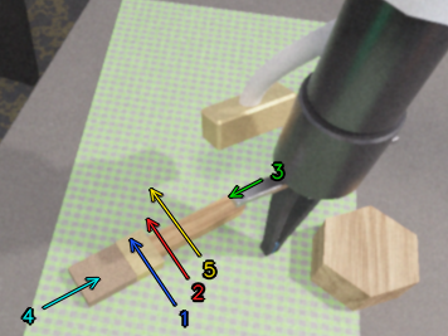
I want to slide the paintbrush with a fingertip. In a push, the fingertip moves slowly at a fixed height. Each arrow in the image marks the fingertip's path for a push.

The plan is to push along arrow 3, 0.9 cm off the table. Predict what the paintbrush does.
It slides along with almost no turn.
